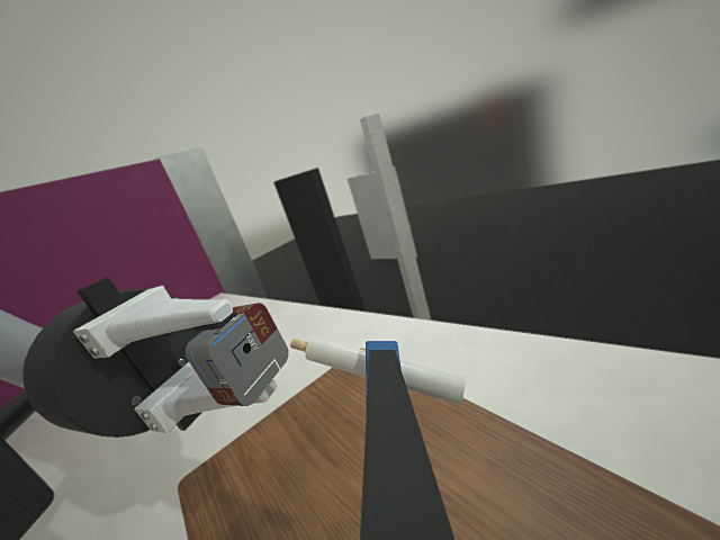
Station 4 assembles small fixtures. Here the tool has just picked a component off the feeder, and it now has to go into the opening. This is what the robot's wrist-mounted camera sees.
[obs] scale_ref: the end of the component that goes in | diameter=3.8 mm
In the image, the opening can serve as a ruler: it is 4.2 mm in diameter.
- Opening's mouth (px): [247, 348]
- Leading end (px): [293, 343]
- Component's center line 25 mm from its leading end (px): [352, 359]
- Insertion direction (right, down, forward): [-0.85, 0.17, 0.50]
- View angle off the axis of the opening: 41°
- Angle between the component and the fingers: 69°
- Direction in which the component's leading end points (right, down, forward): [-0.93, -0.17, 0.34]
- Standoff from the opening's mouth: 28 mm
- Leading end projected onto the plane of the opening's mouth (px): [245, 346]
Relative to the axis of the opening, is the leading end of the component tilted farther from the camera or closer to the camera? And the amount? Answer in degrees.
13° closer
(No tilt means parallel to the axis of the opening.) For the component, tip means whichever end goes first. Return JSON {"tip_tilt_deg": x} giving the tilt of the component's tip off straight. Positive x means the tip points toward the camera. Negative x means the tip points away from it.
{"tip_tilt_deg": 13}
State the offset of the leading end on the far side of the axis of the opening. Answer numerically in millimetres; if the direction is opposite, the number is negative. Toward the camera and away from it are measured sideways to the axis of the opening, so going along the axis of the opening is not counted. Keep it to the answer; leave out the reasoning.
-1
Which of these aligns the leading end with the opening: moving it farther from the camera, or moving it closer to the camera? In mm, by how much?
1 mm farther
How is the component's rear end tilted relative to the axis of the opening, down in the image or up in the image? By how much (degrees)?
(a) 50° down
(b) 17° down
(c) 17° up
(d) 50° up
b
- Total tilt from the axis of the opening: 22°
